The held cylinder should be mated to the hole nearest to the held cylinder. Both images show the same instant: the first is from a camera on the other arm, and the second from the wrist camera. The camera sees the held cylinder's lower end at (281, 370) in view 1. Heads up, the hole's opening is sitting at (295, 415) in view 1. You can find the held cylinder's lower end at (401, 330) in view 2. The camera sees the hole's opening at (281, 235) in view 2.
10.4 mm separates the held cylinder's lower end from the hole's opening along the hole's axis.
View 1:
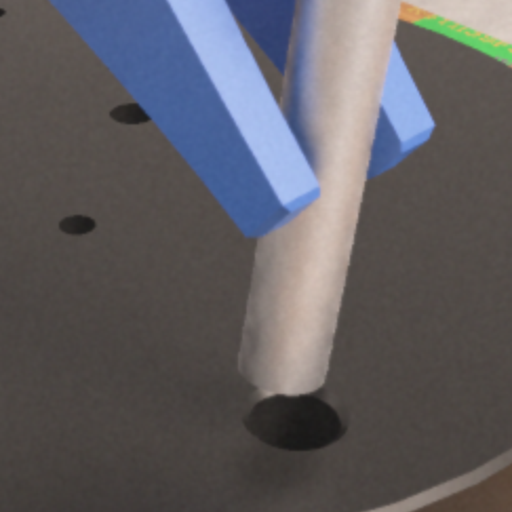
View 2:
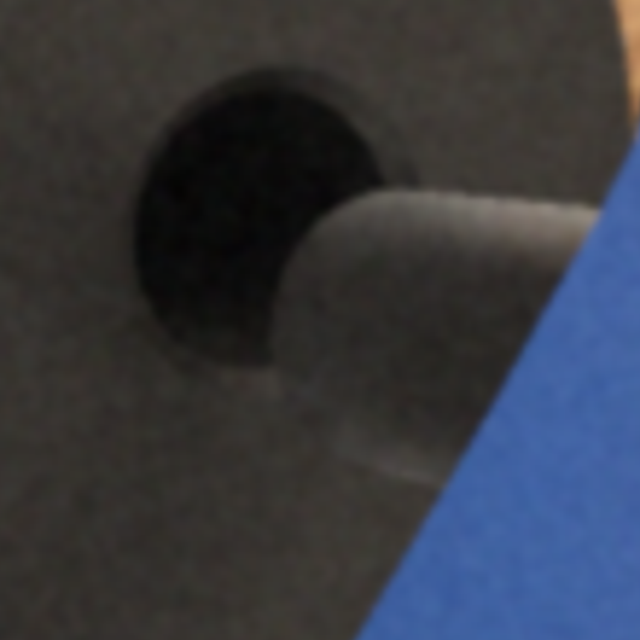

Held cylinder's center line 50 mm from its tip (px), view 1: (334, 77)
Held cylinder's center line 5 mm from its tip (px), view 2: (454, 339)
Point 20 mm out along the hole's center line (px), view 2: (510, 309)
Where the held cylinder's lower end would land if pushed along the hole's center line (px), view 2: (289, 291)
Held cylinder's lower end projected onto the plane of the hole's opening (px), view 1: (278, 419)
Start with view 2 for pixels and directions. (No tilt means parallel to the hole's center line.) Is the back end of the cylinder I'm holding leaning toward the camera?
Yes.
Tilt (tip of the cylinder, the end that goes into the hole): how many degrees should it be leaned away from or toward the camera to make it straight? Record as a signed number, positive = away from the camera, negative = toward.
-6°
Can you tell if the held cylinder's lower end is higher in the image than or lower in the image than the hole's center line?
Lower
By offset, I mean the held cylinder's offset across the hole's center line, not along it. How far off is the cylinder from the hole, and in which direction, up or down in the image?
2.7 mm down
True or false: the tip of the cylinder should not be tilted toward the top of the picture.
False
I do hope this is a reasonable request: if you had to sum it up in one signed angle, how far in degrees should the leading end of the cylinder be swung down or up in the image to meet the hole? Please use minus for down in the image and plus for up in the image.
+5°
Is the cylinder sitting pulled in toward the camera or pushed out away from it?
Pushed out away from the camera, 1.6 mm.
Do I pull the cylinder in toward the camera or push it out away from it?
Pull it in toward the camera, 1.6 mm.
